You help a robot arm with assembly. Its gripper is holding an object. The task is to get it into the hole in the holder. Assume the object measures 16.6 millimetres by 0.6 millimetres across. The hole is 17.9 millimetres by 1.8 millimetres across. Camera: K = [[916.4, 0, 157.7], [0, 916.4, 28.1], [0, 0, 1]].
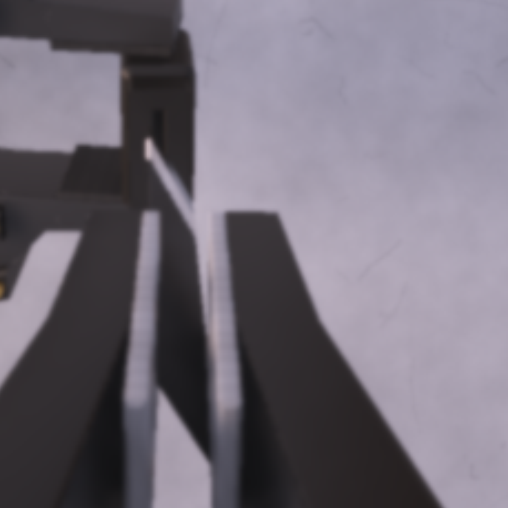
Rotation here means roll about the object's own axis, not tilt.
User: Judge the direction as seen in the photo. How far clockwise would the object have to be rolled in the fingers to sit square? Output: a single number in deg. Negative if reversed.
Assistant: 26.2
